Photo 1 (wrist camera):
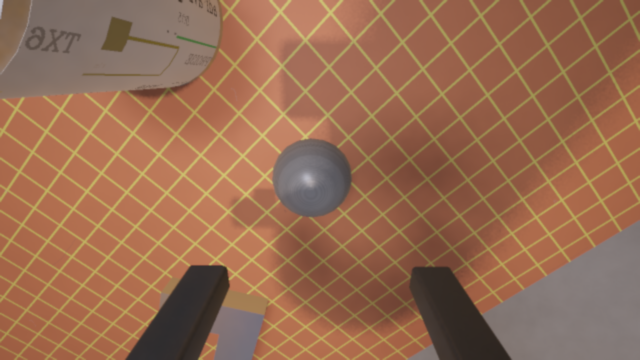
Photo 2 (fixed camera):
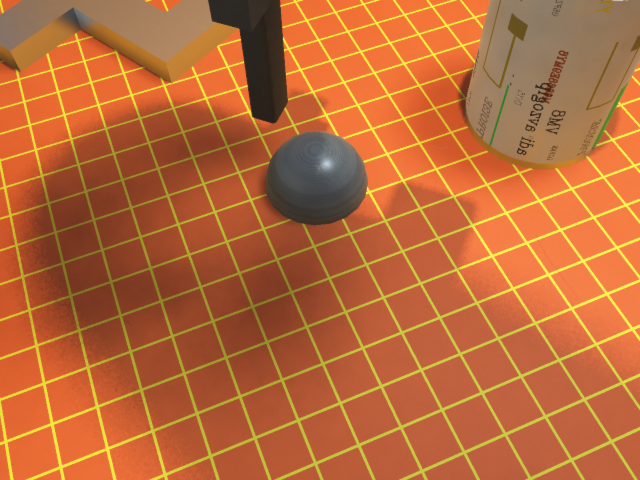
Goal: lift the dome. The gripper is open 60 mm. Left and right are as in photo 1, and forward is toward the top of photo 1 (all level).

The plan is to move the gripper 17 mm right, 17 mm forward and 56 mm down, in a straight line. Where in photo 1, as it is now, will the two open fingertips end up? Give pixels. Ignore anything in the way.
(293, 172) and (412, 172)

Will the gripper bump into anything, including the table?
No.
